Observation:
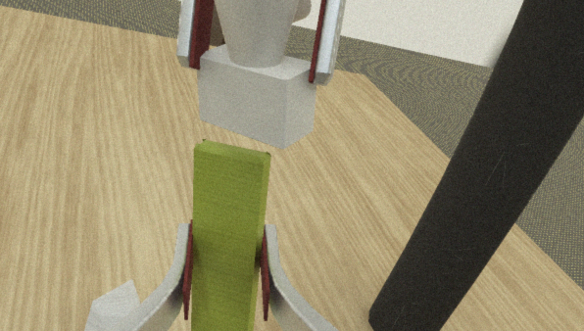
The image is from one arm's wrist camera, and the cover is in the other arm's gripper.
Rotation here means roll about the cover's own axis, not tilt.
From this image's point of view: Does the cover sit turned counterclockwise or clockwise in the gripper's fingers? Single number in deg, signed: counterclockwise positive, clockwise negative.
-25
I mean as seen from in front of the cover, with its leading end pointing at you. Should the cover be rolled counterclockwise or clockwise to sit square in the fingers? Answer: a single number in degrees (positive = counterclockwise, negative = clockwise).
-25
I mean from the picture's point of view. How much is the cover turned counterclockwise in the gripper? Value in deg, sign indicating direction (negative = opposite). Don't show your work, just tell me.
-25
